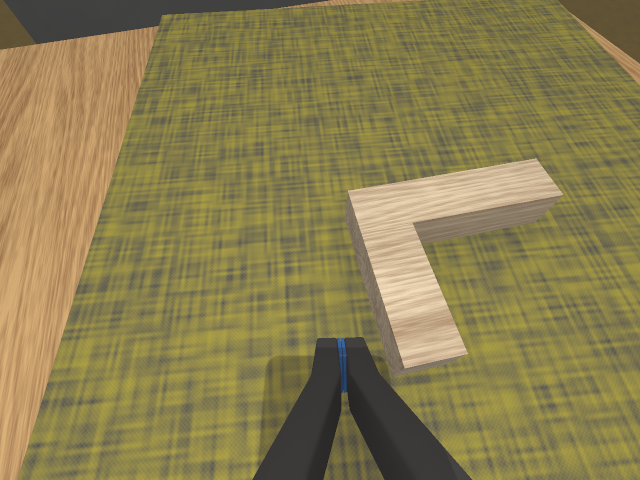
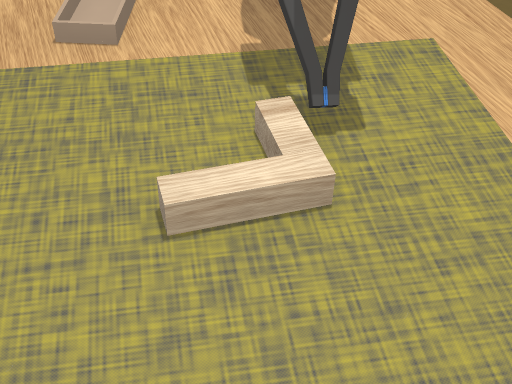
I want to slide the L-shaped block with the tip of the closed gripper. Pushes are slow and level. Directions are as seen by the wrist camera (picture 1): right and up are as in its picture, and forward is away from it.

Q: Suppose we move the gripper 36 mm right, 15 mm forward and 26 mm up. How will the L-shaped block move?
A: It slides, and turns counterclockwise by about 10° (seen from above).

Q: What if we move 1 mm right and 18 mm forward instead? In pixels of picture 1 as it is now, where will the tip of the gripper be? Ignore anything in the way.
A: [340, 341]
